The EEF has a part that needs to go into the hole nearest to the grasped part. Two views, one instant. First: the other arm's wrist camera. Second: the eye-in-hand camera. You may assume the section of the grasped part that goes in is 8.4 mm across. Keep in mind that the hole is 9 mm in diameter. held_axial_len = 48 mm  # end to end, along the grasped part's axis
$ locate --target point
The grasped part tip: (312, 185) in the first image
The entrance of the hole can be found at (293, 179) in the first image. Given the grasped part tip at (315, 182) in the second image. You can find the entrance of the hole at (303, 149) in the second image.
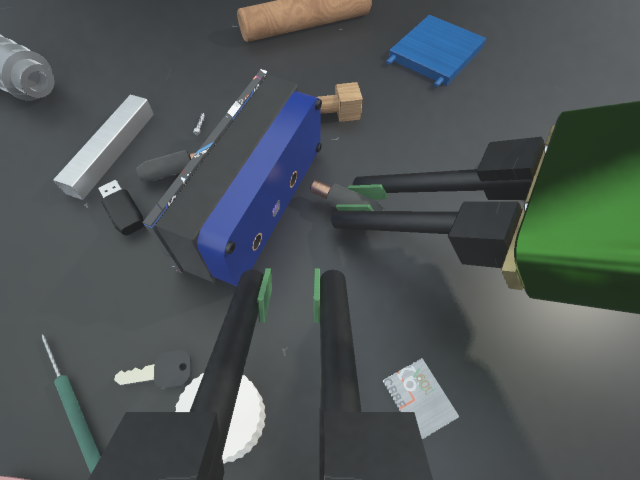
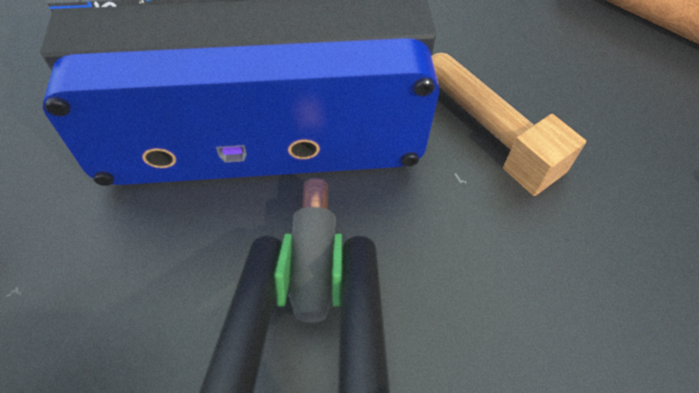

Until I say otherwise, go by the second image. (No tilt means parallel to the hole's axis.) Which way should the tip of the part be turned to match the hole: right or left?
Left
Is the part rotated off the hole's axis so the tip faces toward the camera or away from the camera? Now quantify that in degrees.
0 degrees
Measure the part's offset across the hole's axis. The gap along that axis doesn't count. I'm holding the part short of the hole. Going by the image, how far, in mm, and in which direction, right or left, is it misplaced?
3 mm, right
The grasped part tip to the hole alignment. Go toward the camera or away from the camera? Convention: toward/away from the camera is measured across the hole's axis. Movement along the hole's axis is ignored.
Toward
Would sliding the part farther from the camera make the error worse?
Yes
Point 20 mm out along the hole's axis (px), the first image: (322, 189)
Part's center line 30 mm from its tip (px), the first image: (354, 203)
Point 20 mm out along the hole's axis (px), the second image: (306, 197)
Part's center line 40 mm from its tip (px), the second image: (311, 291)
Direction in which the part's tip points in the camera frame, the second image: [0.00, -0.84, 0.54]
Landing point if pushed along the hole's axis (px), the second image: (314, 156)
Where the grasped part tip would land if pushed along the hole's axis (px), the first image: (296, 180)
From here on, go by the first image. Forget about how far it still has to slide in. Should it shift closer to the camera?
Yes
